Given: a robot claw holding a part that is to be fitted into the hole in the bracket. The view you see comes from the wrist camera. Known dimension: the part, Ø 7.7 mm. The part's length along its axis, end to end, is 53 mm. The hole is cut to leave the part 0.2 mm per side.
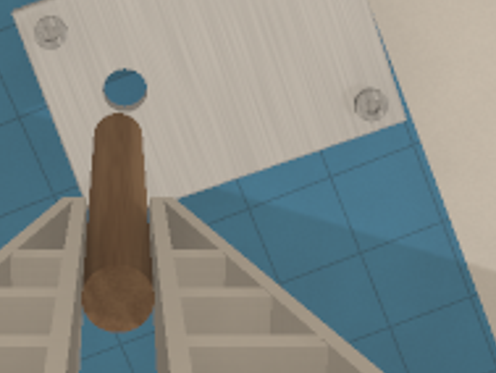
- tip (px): [118, 136]
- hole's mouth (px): [125, 90]
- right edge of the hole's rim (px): [147, 90]
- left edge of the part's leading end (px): [93, 136]
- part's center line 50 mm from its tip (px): [118, 285]
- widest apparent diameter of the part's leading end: 48 px
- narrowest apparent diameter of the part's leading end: 46 px
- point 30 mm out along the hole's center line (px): [126, 145]
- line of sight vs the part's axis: 19°
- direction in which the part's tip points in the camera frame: [0.00, -0.17, 0.99]
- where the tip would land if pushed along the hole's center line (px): [118, 95]
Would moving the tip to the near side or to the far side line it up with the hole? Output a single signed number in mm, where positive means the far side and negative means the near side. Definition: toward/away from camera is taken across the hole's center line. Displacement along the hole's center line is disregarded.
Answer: -0.9
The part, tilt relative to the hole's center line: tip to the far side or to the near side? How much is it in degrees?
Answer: 0°
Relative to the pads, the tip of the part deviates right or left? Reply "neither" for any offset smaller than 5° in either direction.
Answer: neither
